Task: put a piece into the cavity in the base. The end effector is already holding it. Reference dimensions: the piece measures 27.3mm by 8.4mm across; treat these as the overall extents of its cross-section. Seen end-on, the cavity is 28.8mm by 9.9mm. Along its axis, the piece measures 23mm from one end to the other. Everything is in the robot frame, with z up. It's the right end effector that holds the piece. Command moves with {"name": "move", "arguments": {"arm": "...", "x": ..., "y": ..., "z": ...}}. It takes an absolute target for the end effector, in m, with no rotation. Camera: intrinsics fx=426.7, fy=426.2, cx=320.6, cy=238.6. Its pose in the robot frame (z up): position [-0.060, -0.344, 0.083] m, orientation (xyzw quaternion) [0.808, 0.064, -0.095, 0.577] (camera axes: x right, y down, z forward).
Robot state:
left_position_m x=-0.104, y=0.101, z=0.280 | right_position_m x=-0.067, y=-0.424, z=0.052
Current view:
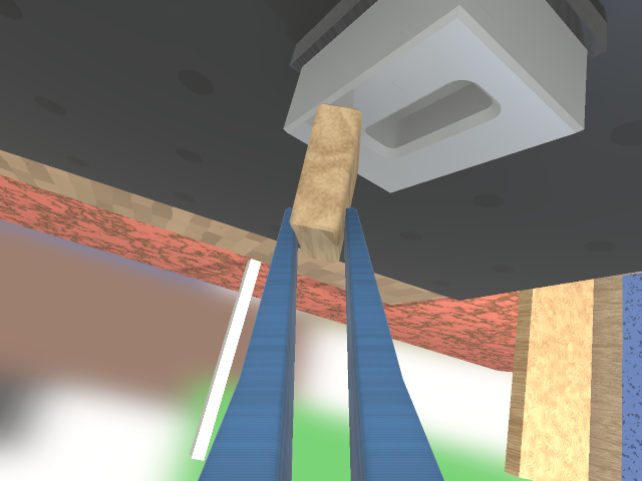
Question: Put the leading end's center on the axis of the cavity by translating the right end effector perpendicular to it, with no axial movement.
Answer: {"name": "move", "arguments": {"arm": "right", "x": -0.051, "y": -0.424, "z": 0.052}}

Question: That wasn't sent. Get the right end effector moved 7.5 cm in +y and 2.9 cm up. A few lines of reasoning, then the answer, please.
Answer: Now at x=-0.067, y=-0.424, z=0.052
Move by x=0.000, y=0.075, z=0.029
x: -0.067 + 0.000 = -0.067
y: -0.424 + 0.075 = -0.349
z: 0.052 + 0.029 = 0.081
=> {"name": "move", "arguments": {"arm": "right", "x": -0.067, "y": -0.349, "z": 0.081}}
